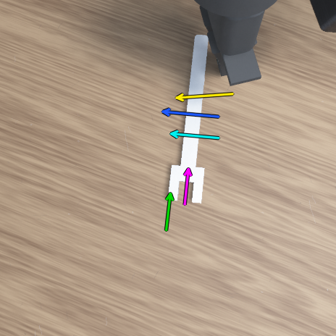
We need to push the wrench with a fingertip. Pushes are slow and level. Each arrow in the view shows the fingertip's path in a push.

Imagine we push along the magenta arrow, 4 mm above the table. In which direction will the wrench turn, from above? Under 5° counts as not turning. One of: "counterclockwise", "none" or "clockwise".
none

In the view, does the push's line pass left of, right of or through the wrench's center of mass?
Through it

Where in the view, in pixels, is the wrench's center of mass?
[192, 122]

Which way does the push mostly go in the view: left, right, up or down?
up

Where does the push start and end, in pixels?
From [184, 204] to [188, 169]
